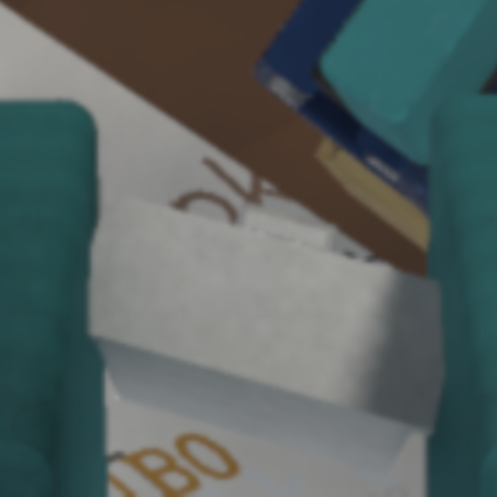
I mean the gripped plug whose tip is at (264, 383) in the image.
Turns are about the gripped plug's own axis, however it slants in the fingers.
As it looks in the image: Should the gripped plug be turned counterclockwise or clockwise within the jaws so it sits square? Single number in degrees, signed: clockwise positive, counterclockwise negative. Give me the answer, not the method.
-15

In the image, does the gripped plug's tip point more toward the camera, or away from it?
Away
